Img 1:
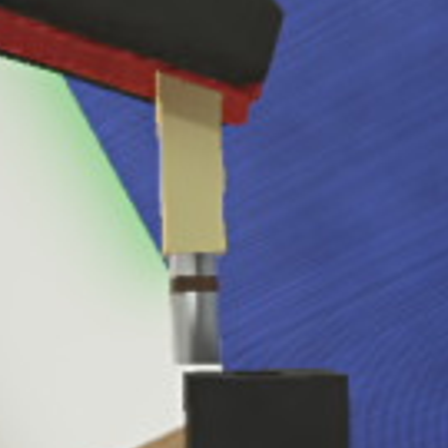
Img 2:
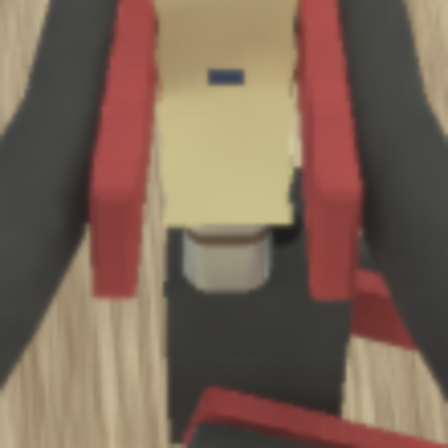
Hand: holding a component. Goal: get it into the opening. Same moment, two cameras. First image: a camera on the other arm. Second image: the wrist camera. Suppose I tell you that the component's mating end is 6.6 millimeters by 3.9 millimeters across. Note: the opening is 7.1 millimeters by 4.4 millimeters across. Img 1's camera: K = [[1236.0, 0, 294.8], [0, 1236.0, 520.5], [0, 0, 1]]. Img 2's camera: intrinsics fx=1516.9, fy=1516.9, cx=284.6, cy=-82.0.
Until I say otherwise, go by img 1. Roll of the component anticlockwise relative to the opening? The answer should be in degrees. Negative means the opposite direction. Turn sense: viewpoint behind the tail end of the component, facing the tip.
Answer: 1
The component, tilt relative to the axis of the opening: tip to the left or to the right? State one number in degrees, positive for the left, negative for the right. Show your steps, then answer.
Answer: Tip at x=196, y=364
20 mm back along its center line: x=187, y=115
If it were straight, that would be at x=187, y=115
The difference has a component of 0.2 px to the left
At about 12.39 px/mm, that's 0.2 / 12.39 = 0.0 mm
Its tail end leans asin(0.0 / 20) = 0° that way
Answer: 0
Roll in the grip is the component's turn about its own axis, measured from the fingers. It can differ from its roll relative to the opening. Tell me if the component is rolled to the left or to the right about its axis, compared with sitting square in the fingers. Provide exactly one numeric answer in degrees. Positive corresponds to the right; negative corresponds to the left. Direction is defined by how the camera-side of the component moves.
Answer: 1
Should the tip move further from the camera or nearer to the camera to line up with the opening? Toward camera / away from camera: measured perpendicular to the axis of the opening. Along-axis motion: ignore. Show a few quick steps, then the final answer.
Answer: Img 1: tip at x=196, y=364, opening at x=260, y=372
Img 2: tip at x=227, y=271, opening at x=259, y=224
Let g be the gap along the axis, d the offset away from img 1's camera, and s the offset to the right in img 1
s ≈ -5.3 mm
In img 1 it looks 0.8 mm out along the axis: 1.0 g + 0.04 d = 0.8
In img 2 it looks -2.3 mm across the axis (right is positive): -1.0 d + 0.04 s = -2.3
Solving: g = 0.7 mm, d = 2.1 mm
Answer: Nearer
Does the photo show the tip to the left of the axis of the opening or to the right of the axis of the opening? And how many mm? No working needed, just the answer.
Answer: Left, 5.3 mm
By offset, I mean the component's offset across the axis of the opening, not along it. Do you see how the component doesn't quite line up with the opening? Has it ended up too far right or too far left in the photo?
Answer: It's ended up too far left.
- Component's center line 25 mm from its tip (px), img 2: x=226, y=47
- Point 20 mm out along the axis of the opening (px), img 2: x=265, y=52
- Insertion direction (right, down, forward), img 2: [-0.03, 0.76, 0.65]
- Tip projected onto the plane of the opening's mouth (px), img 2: x=227, y=276
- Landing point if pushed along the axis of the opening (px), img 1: x=196, y=373
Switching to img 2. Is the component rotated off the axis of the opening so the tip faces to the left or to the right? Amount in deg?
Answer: Right, 1°
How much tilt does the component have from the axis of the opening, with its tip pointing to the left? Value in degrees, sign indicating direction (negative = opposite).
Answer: -1
